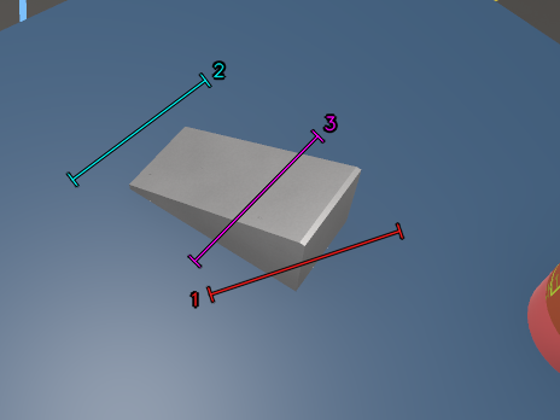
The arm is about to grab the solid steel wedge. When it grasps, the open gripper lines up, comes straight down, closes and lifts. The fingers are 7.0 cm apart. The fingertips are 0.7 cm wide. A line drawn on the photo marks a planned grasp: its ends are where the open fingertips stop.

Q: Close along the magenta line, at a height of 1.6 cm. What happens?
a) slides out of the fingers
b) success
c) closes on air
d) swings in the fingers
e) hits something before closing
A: b
